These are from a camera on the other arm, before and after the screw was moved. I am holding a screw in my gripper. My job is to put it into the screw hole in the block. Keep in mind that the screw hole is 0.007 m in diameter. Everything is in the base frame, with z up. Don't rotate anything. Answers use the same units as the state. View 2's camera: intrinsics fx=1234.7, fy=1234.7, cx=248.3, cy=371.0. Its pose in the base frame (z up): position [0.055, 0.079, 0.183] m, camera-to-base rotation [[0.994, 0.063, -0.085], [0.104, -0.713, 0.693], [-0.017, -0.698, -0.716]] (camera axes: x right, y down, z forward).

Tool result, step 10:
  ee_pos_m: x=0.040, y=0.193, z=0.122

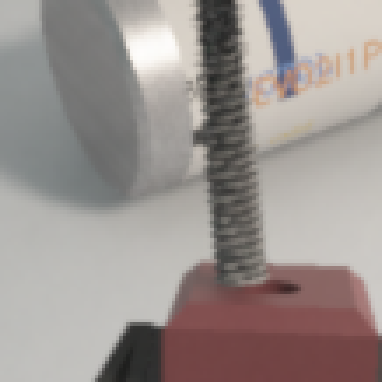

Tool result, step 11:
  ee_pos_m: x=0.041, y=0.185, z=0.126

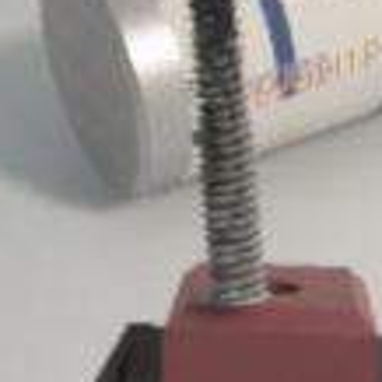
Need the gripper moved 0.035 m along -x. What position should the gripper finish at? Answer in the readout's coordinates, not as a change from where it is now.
x=0.006, y=0.185, z=0.126
